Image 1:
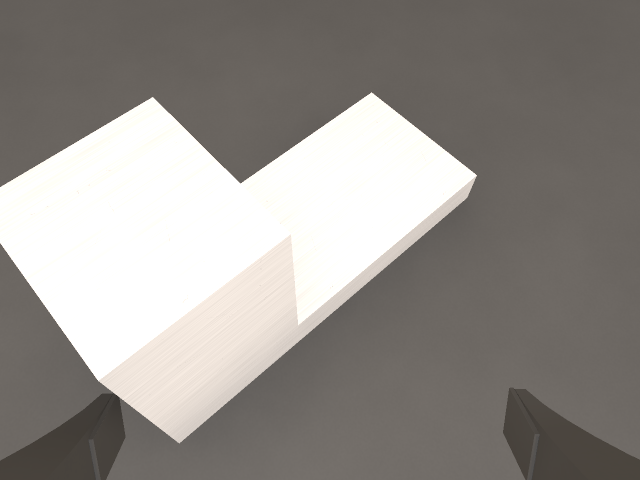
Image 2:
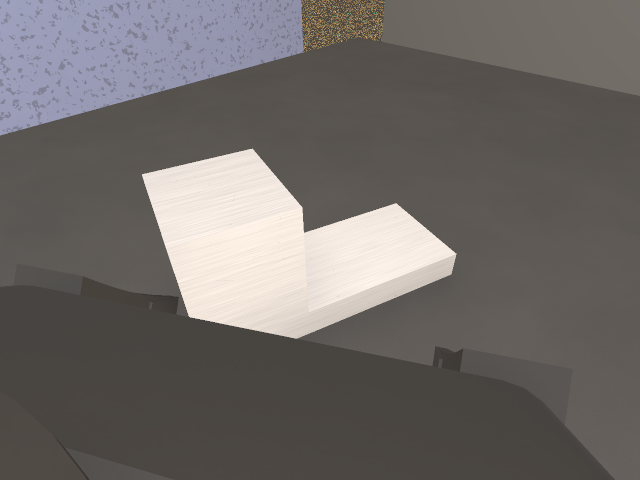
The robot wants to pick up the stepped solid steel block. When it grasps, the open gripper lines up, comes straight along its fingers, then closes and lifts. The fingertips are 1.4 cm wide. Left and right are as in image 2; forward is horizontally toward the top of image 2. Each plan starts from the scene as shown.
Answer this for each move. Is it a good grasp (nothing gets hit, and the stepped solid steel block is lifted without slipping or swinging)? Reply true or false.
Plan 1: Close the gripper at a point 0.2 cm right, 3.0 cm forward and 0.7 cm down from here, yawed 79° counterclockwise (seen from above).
false
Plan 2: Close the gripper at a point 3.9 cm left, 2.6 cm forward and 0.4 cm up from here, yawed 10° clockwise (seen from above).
false
